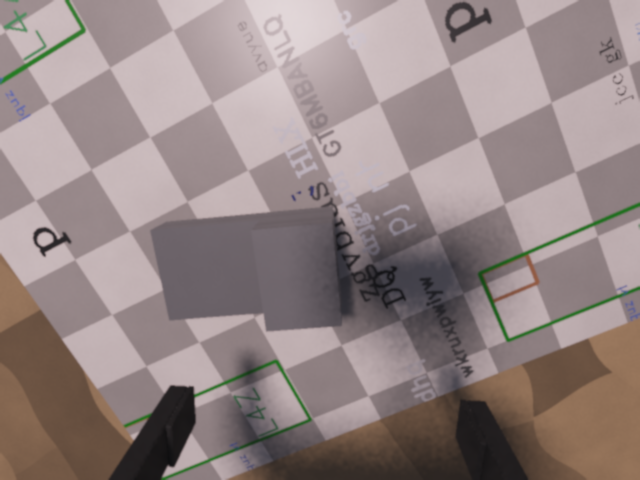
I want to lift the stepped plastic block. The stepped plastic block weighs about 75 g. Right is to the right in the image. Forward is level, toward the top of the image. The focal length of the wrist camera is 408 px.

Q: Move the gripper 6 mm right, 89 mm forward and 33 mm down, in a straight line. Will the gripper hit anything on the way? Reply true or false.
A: false
